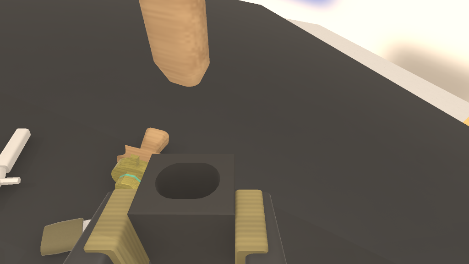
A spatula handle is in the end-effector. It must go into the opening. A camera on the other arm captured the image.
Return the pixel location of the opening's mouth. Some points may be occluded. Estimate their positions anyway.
[188, 179]

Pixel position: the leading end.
[184, 79]

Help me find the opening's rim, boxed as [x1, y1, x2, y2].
[155, 162, 219, 199]

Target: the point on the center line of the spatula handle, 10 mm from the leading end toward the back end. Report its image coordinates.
[176, 27]

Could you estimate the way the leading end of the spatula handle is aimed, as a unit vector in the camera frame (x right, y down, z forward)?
[0.00, 0.74, 0.68]

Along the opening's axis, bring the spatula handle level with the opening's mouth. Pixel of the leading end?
[198, 175]

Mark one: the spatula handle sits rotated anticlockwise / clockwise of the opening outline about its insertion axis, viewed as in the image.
clockwise

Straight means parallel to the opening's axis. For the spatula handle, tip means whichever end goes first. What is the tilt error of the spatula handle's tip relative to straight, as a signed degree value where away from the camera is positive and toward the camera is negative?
+5°

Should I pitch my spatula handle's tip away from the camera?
No.

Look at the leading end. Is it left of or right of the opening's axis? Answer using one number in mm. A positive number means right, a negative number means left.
2.8

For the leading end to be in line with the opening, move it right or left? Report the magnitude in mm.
2.8 mm left
